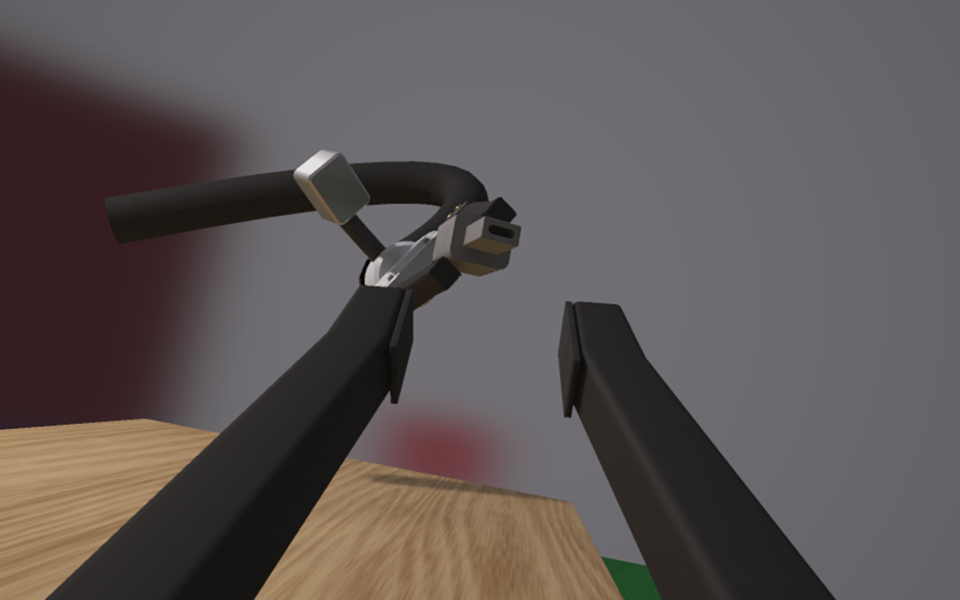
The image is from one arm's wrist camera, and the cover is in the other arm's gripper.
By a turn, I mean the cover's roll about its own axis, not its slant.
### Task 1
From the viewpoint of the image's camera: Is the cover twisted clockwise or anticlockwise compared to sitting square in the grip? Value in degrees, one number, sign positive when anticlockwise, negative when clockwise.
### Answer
32
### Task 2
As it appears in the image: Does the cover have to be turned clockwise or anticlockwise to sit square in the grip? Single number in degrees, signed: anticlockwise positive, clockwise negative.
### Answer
-32
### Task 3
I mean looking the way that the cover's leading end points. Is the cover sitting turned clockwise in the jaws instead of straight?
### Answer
yes
